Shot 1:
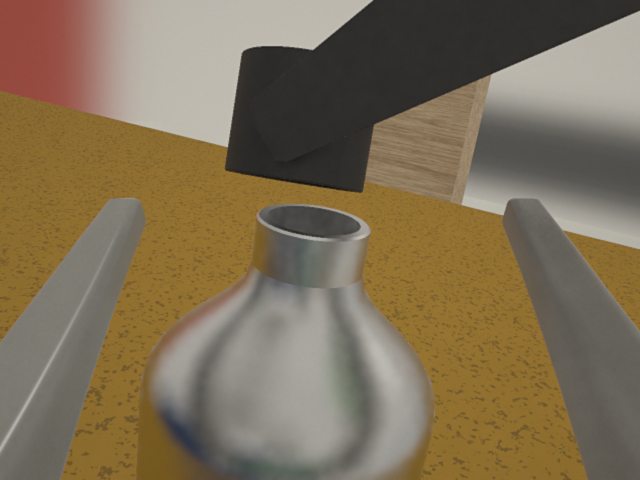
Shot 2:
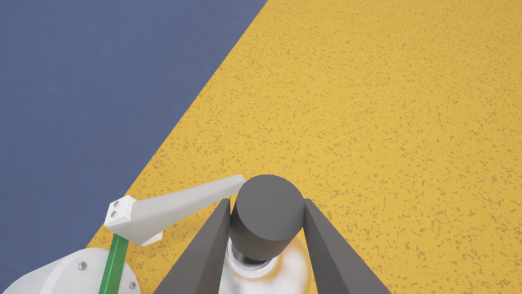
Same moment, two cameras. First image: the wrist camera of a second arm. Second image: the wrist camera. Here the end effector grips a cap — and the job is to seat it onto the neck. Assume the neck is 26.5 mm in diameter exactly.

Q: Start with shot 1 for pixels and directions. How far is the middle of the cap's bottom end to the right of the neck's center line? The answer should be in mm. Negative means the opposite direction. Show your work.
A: Lower end at (294, 181), neck at (314, 219)
Gap along the axis ≈ 7.0 mm
Pushed straight on, it lands at (290, 210)
Its miss has a component of 24.7 px to the left
Scale that way ≈ 4.27 px/mm
Offset = 24.7 / 4.27 = 5.8 mm
Answer: -5.8

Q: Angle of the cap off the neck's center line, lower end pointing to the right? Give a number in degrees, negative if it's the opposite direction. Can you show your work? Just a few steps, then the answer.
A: Lower end at (294, 181)
10 mm back along its center line: (300, 139)
If it were straight, that would be at (299, 139)
The difference has a component of 1.1 px to the right
At about 4.34 px/mm, that's 1.1 / 4.34 = 0.3 mm
Its upper end leans asin(0.3 / 10) = 2° that way, so its lower end points to the left
Answer: -2

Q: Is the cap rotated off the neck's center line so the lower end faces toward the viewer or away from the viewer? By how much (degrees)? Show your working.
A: If it were straight, the cap would be seen about 77° from end-on
It's seen about 91° from end-on
Its upper end leans 91 - 77 = 14° away from the viewer, so its lower end points toward the viewer
Answer: Toward, 14°

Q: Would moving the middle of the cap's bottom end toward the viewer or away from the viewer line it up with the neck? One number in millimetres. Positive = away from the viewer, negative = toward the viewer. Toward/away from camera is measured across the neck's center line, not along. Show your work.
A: Shot 1: lower end at (294, 181), neck at (314, 219)
Shot 2: lower end at (259, 228), neck at (251, 245)
Let g be the gap along the axis, d the offset away from shot 1's camera, and s the offset to the right in shot 1
s ≈ -5.8 mm
In shot 1 it looks 8.1 mm out along the axis: 0.96 g + 0.28 d + 0.01 s = 8.1
In shot 2 it looks 4.9 mm across the axis (right is positive): 1.0 d = 4.9
Solving: g = 7.1 mm, d = 4.9 mm
Answer: -4.9

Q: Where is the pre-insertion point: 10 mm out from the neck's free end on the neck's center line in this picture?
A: (320, 177)

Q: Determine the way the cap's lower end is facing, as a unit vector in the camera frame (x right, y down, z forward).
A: [-0.16, 0.98, 0.07]

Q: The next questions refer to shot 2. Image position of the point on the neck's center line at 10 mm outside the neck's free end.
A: (251, 238)

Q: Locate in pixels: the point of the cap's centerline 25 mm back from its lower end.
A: (271, 206)

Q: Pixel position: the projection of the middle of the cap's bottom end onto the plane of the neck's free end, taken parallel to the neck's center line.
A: (259, 233)
